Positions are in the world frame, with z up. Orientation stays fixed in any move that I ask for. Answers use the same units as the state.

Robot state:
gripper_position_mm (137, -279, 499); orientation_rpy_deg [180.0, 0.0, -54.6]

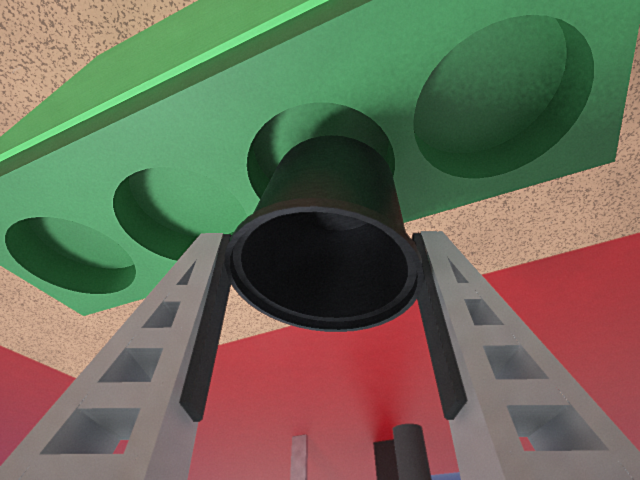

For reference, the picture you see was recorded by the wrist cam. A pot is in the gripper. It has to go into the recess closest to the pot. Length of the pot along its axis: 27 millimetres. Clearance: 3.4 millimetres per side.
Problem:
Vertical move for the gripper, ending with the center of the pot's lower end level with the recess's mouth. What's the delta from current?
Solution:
(0, 0, -3)
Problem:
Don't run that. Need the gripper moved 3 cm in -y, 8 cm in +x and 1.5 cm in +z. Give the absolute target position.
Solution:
(217, -309, 514)
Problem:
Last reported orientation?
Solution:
[180.0, 0.0, -54.6]
